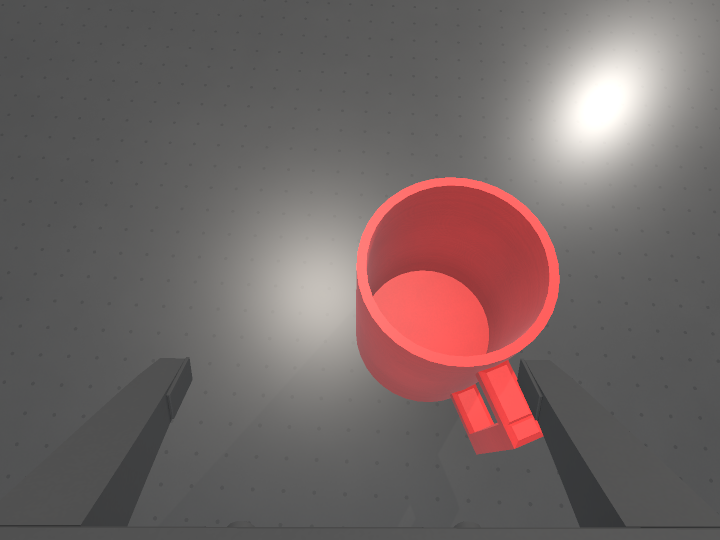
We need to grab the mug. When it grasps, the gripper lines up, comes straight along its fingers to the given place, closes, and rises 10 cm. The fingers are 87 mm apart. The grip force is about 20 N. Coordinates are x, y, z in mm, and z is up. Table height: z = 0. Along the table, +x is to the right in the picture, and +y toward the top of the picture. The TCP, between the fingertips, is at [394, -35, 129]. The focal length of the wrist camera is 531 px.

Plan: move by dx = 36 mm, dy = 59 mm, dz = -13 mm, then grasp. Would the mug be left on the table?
Yes

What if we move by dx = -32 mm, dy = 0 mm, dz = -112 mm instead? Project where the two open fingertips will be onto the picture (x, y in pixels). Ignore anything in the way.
[191, 412] and [379, 413]

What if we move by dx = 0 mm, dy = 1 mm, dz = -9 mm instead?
[200, 368] and [509, 369]

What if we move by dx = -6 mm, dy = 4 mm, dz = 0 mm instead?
[169, 353] and [493, 355]

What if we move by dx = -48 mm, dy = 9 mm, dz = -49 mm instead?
[97, 367] and [342, 368]

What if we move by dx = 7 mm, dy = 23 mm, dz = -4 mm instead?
[228, 291] and [529, 293]

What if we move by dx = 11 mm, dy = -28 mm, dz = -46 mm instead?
[256, 479] and [521, 480]

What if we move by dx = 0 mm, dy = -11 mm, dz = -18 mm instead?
[205, 417] and [504, 418]
